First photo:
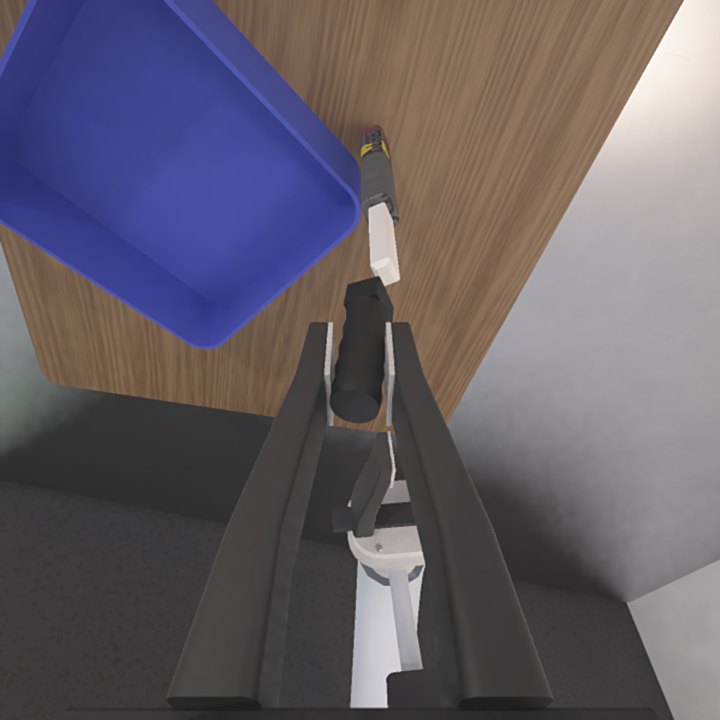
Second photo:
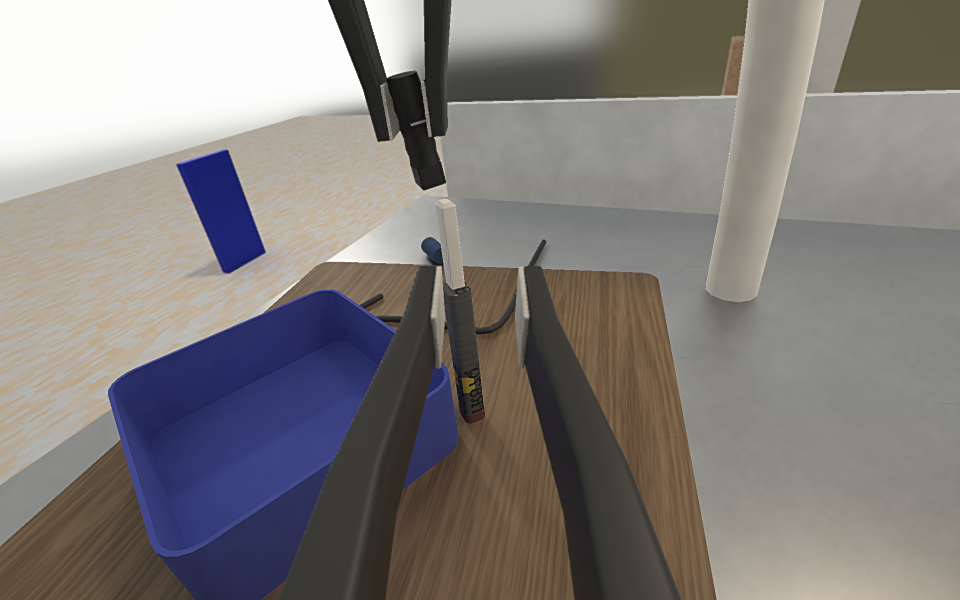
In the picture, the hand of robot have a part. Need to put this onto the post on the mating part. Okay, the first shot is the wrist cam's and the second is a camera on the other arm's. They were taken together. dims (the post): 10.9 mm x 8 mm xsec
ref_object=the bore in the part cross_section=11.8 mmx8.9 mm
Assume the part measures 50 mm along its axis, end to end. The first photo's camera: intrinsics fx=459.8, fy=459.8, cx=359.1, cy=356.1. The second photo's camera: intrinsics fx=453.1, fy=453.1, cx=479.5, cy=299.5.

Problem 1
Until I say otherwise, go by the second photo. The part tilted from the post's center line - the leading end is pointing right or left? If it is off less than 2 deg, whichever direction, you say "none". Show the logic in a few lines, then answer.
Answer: Leading end at (430, 183)
50 mm back along its center line: (401, 75)
If it were straight, that would be at (414, 72)
The difference has a component of 13.3 px left
At about 2.27 px/mm, that's 13.3 / 2.27 = 5.9 mm
Its tail end leans asin(5.9 / 50) = 7° that way, so its leading end points right
Answer: right

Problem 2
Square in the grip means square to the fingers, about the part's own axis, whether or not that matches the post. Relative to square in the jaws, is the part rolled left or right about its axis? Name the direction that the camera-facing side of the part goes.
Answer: right

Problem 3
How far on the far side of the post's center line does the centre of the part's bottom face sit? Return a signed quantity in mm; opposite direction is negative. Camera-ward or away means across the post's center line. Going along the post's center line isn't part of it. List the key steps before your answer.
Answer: The second photo: leading end at (430, 183), post at (444, 201)
The first photo: leading end at (371, 296), post at (385, 275)
Let g be the gap along the axis, d the offset away from the second photo's camera, and s the offset to the right in the second photo
s ≈ -5.8 mm
In the second photo it looks 9.5 mm out along the axis: 0.95 g + 0.33 d = 9.5
In the first photo it looks 6.9 mm out along the axis: 0.53 g - 0.85 d - 0.02 s = 6.9
Solving: g = 10.5 mm, d = -1.4 mm
Answer: -1.4

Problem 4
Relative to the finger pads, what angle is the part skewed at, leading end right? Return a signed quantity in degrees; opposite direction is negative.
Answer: 6

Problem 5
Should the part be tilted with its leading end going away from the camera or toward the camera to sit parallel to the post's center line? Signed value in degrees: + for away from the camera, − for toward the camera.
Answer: -2

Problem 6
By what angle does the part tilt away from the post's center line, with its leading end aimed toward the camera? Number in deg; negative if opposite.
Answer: -2
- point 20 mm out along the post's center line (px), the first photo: (388, 307)
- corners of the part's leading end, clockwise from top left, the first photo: (346, 284), (379, 274), (394, 308), (363, 316)
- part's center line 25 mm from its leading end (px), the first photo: (363, 344)
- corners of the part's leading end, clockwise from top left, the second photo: (415, 182), (437, 175), (446, 183), (423, 191)
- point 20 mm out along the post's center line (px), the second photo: (439, 162)
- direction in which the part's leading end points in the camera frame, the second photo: [0.19, 0.80, 0.56]
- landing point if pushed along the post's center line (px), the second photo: (433, 203)
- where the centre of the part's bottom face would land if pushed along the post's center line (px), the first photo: (370, 280)
